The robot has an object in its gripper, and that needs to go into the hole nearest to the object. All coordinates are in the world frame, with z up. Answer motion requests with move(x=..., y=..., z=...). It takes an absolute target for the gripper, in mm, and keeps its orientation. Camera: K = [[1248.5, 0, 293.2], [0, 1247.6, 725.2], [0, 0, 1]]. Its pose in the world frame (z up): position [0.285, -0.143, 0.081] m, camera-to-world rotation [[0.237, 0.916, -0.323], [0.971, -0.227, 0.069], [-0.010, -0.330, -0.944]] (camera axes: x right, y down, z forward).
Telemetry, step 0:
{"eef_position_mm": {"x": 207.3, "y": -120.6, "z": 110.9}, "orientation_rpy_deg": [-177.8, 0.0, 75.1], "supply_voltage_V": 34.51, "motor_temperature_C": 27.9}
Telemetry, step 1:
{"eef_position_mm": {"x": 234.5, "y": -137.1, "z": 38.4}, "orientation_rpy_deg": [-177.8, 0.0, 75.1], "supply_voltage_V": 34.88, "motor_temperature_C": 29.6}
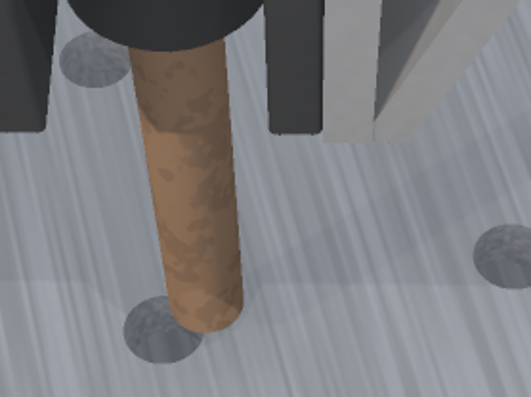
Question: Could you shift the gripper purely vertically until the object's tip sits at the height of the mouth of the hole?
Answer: move(x=234.5, y=-137.1, z=35.8)
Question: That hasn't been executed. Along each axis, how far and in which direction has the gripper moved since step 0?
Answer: {"x": 27.2, "y": -16.5, "z": -72.5}
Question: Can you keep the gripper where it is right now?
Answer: move(x=234.5, y=-137.1, z=38.4)
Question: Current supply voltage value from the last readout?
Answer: 34.88 V
